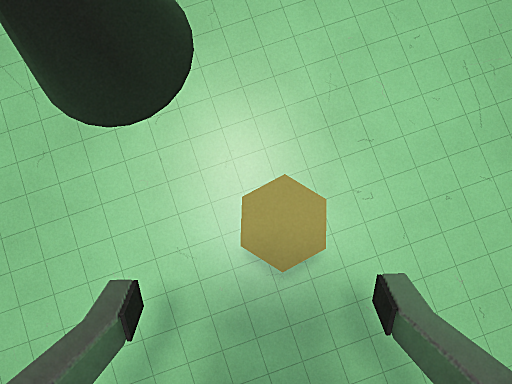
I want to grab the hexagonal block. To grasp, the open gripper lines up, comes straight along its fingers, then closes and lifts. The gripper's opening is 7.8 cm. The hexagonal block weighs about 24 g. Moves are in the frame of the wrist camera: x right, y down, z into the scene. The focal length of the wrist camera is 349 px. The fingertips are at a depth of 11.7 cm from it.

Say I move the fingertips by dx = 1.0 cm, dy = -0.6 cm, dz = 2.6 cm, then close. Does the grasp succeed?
No

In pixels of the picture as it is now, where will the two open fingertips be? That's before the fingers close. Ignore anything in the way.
[185, 260] and [376, 256]

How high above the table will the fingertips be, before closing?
2.4 cm
